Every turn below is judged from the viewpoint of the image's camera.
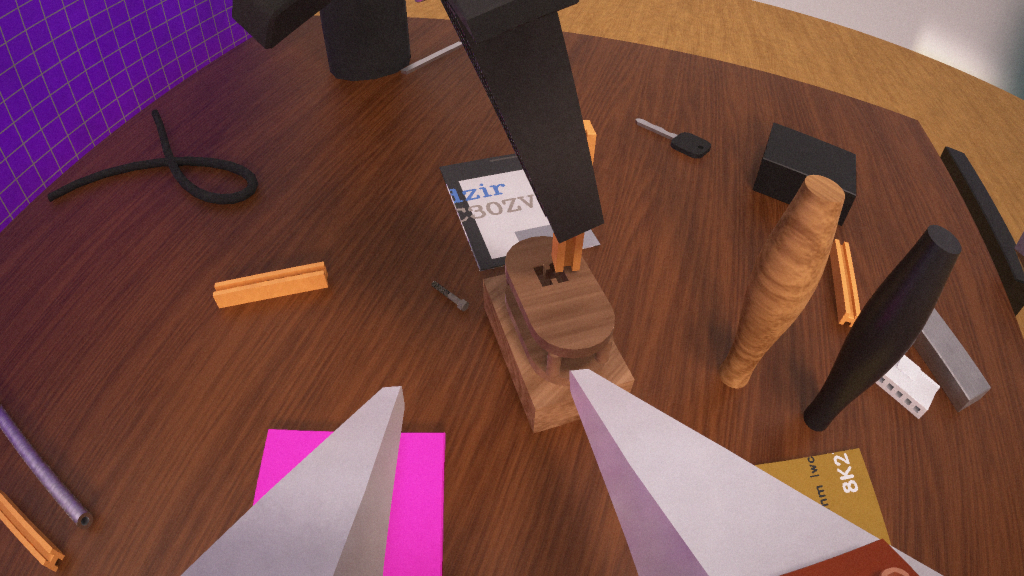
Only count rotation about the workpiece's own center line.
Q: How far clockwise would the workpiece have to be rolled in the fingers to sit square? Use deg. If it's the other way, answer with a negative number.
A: -9
